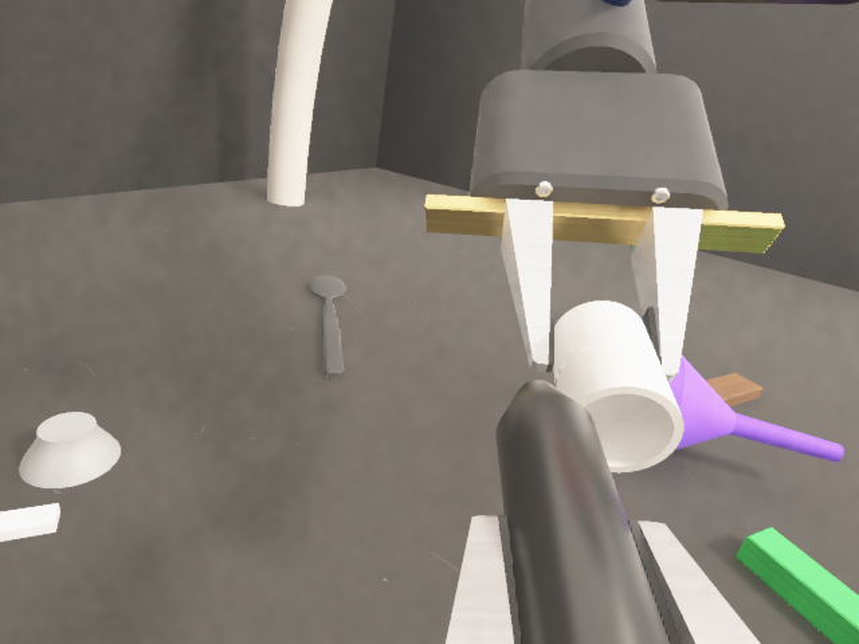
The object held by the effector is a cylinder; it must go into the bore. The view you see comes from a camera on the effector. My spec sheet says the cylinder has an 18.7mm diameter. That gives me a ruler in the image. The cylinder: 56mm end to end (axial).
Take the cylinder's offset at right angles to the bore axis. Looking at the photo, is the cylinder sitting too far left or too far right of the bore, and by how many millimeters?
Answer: Too far left, 16.1 mm

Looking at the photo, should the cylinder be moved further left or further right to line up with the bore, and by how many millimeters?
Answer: Further right, 16.1 mm

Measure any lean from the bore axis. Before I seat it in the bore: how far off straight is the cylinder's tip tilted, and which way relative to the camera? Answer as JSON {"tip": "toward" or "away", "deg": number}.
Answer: {"tip": "toward", "deg": 2}

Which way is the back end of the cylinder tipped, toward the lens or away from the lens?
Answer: Away from the lens

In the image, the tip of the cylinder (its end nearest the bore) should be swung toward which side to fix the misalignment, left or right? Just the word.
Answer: right

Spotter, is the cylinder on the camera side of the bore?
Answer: Yes

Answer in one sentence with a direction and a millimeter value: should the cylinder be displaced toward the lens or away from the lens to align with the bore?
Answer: It should be displaced 14.2 mm away from the lens.
